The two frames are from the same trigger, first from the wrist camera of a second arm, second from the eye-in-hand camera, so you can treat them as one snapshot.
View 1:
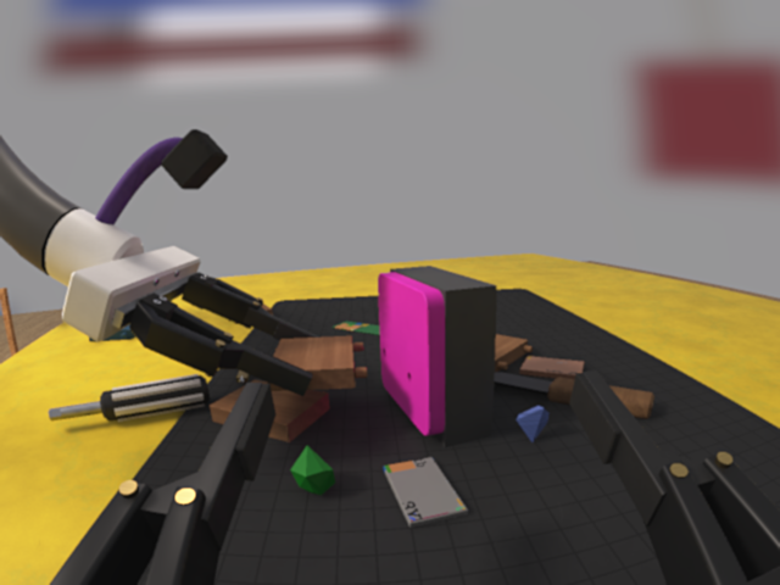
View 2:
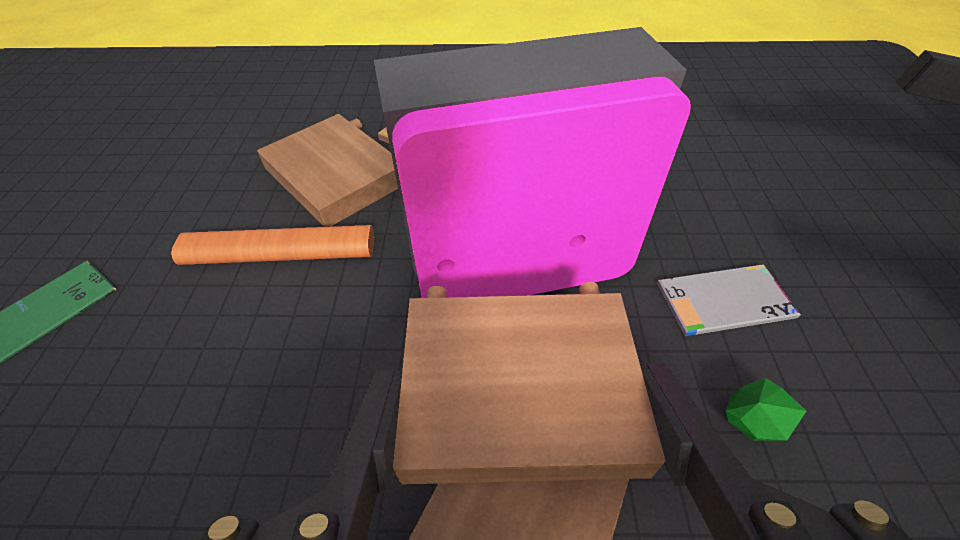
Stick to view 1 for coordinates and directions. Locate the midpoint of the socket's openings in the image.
(396, 364)

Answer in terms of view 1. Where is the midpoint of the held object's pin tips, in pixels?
(365, 358)

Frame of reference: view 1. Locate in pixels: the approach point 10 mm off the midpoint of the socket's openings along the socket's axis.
(380, 366)

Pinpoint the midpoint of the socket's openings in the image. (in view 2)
(512, 253)

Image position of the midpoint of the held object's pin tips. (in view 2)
(512, 288)

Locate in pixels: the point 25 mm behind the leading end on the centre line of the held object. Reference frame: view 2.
(518, 358)

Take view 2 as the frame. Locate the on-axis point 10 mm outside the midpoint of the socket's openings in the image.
(521, 274)

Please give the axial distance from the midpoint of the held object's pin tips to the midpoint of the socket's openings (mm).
18.2

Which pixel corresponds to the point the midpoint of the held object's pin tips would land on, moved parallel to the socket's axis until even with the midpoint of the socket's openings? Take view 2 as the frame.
(498, 246)

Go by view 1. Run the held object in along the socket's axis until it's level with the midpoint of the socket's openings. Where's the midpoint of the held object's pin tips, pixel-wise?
(393, 354)

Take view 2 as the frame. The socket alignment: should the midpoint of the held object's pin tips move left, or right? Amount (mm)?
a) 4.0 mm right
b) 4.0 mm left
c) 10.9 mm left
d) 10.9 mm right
a

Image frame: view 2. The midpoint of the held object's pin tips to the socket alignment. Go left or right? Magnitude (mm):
4.0 mm right

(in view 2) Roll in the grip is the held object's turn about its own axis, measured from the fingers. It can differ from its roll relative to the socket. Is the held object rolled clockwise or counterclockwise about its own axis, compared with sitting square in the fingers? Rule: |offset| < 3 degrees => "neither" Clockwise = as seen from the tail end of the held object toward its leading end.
neither

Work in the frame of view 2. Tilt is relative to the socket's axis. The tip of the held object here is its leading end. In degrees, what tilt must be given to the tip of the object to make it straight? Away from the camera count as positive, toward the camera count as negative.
-4°

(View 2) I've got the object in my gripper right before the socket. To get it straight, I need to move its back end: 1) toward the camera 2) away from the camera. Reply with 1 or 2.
2

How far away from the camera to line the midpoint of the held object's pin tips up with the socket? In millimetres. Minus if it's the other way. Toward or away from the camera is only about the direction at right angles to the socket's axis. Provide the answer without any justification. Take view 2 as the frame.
5.8

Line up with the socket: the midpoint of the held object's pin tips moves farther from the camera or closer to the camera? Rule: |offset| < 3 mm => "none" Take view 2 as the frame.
farther
